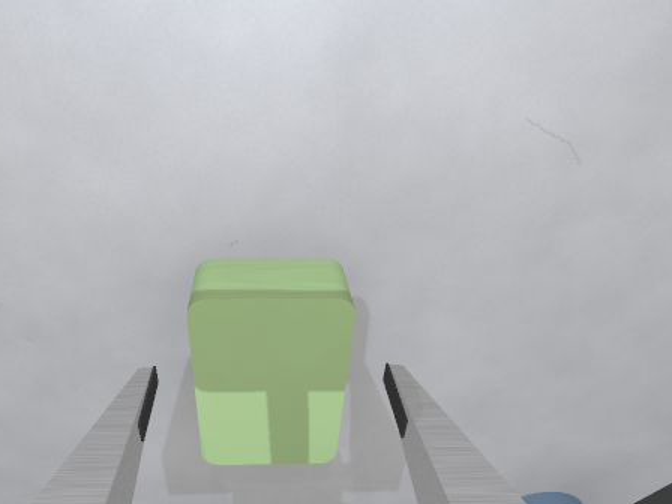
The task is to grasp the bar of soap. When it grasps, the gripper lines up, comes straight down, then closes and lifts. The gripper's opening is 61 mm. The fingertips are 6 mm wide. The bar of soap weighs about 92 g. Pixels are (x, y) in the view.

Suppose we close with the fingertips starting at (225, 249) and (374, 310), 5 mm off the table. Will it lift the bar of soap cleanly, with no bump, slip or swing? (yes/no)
no
